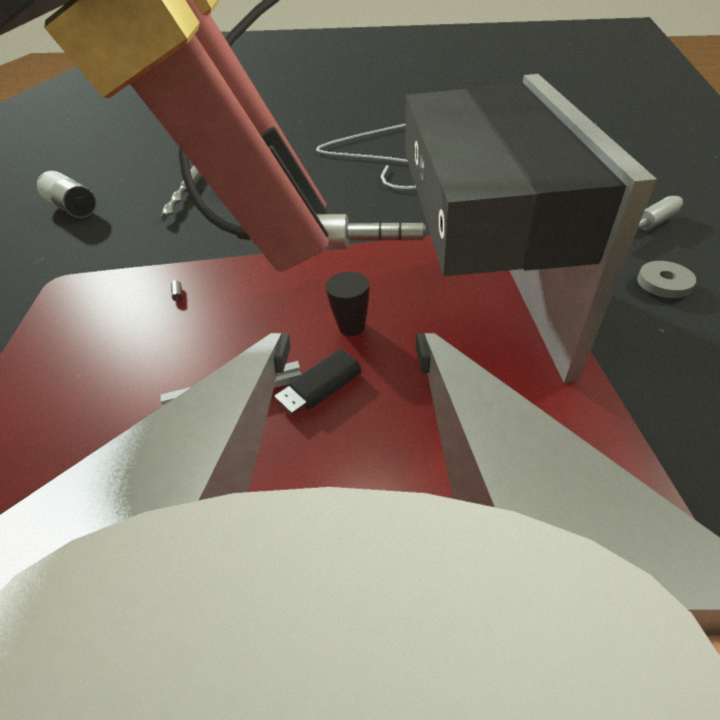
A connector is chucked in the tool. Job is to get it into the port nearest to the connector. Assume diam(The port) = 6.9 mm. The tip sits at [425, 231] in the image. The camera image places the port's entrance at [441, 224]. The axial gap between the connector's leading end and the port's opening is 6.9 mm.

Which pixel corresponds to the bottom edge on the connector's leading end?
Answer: [425, 237]

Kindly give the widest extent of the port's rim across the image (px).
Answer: 18

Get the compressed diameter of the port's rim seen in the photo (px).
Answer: 3

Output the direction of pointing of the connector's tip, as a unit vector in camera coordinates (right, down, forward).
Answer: [0.99, 0.02, -0.11]

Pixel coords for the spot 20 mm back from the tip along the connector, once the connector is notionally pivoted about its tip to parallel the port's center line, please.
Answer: [372, 236]

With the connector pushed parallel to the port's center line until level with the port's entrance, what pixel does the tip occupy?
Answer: [443, 229]

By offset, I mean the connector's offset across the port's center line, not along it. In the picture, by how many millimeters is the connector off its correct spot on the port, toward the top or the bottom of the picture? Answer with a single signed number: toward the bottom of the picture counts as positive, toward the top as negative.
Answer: +2.2 mm

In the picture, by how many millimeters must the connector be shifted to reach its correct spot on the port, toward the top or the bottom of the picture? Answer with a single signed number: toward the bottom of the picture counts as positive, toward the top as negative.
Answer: -2.2 mm

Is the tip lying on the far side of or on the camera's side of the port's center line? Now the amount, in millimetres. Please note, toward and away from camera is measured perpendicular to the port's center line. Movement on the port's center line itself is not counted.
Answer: 3.6 mm to the camera's side

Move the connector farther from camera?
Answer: Yes

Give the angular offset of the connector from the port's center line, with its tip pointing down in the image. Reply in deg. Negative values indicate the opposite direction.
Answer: 4.8

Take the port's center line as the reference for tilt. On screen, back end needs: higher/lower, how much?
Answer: Lower, 4.8°

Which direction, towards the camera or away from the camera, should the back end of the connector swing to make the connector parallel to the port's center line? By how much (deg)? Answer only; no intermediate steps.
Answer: 7.1 degrees towards

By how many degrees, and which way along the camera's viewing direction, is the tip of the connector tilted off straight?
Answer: 7.1° toward the camera
